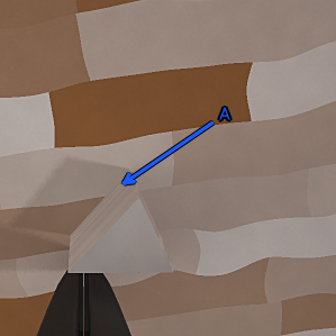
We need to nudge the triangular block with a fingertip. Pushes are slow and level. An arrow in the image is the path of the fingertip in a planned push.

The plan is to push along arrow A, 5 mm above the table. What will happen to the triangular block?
It slides, and turns counterclockwise by about 40° (seen from above).
